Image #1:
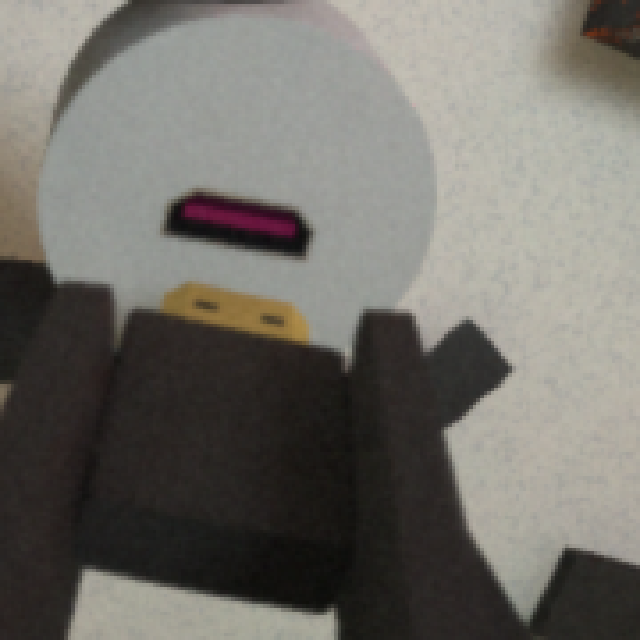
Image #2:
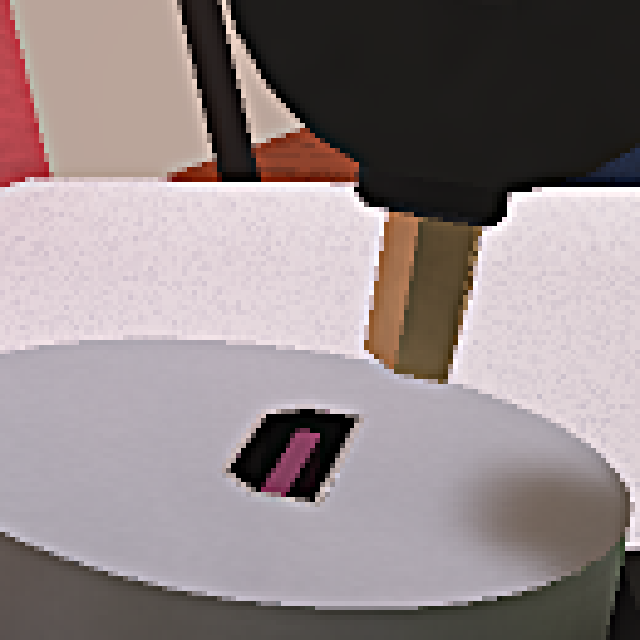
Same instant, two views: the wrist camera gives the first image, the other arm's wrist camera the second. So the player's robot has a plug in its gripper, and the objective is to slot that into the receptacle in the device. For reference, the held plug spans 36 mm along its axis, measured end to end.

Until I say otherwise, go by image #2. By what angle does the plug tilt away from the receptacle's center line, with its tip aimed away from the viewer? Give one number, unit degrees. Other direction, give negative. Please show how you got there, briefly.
If it were straight, the plug would be seen about 75° from end-on
It's seen about 68° from end-on
Its back end leans 75 - 68 = 7° toward the viewer, so its tip points away from the viewer
Final answer: 7

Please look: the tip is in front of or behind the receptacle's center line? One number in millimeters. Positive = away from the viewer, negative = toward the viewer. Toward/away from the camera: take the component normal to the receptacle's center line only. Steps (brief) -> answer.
Image #2: tip at [418, 327], receptacle at [293, 449]
Image #1: tip at [236, 311], receptacle at [240, 223]
Let g be the gap along the axis, d the offset away from image #2's camera, and s the offset to the right in image #2
s ≈ 5.8 mm
In image #2 it looks 7.2 mm out along the axis: 0.94 g + 0.34 d - 0.01 s = 7.2
In image #1 it looks -2.0 mm across the axis (right is positive): 0.96 d - 0.29 s = -2.0
Solving: g = 7.8 mm, d = -0.3 mm
Final answer: -0.3

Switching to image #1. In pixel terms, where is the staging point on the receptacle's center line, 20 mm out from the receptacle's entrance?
[259, 319]

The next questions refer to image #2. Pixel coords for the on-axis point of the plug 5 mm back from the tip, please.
[433, 239]

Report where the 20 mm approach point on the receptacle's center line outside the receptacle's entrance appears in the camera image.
[339, 86]

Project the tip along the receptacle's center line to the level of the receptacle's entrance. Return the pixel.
[397, 465]

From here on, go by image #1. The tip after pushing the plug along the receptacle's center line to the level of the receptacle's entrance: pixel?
[230, 275]
